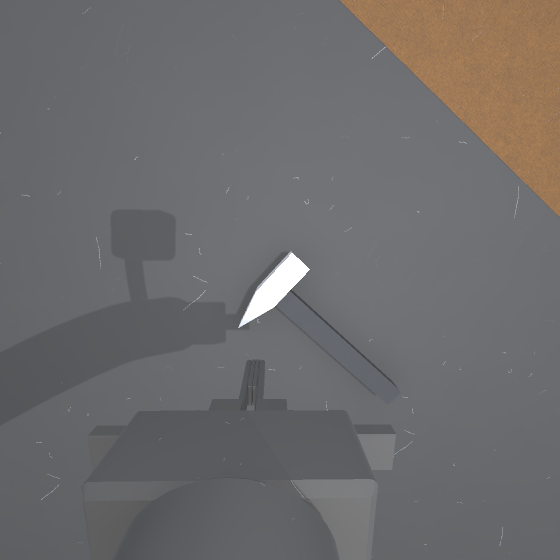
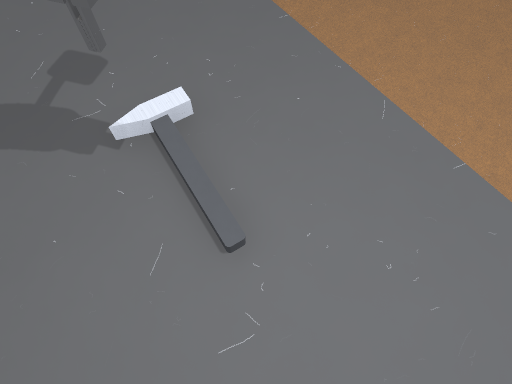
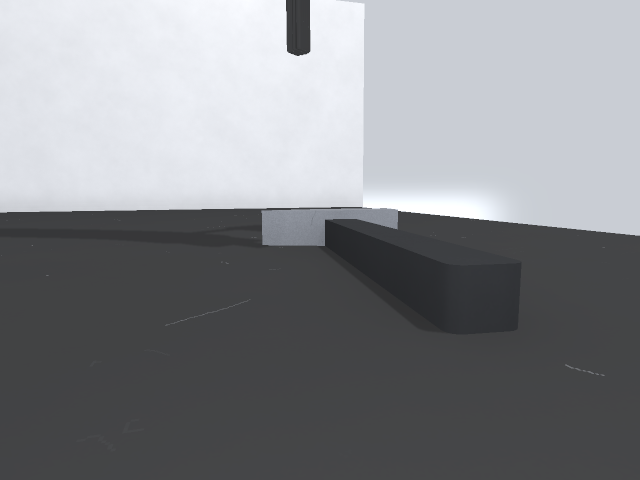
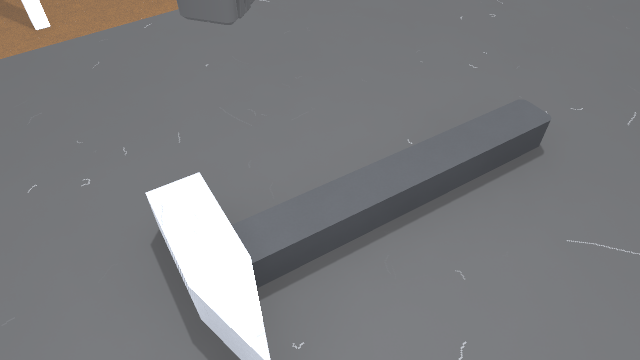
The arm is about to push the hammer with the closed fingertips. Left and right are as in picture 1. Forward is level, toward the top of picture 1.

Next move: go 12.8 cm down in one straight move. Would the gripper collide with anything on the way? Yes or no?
Yes
